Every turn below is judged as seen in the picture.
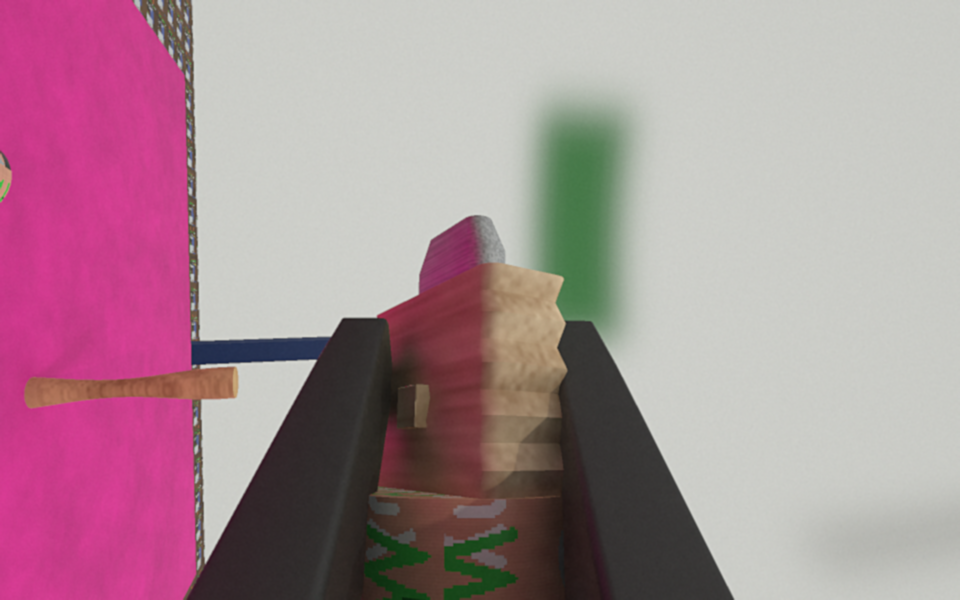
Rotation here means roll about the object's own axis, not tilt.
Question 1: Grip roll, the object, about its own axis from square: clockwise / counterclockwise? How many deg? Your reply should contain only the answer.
Clockwise, 32°
